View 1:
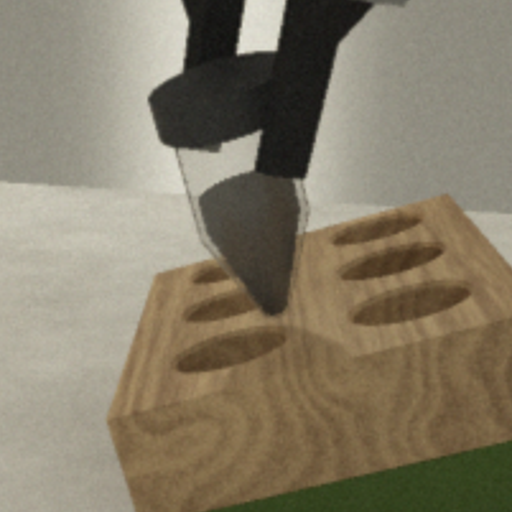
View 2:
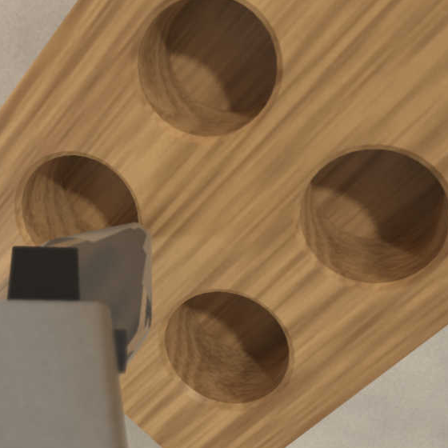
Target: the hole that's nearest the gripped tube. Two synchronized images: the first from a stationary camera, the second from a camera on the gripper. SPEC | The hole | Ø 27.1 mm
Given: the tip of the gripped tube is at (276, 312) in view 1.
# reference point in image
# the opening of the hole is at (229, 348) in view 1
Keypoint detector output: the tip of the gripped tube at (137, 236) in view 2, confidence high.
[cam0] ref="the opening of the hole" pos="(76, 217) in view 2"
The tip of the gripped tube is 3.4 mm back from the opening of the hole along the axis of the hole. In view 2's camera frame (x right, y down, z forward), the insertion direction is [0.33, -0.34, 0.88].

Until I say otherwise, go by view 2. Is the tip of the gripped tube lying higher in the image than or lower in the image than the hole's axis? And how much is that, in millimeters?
lower, 1.1 mm

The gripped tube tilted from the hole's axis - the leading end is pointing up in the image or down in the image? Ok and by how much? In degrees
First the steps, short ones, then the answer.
Leading end at (137, 236)
20 mm back along its center line: (94, 288)
If it were straight, that would be at (104, 275)
The difference has a component of 16.0 px down in the image
At about 4.89 px/mm, that's 16.0 / 4.89 = 3.3 mm
Its rear end leans asin(3.3 / 20) = 9° that way, so its leading end points up in the image
Final answer: up, 9 degrees
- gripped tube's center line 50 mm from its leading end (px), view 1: (225, 111)
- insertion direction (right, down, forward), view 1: [0.28, 0.89, 0.37]
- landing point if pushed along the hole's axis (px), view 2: (142, 230)
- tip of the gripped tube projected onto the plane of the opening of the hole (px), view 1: (279, 325)
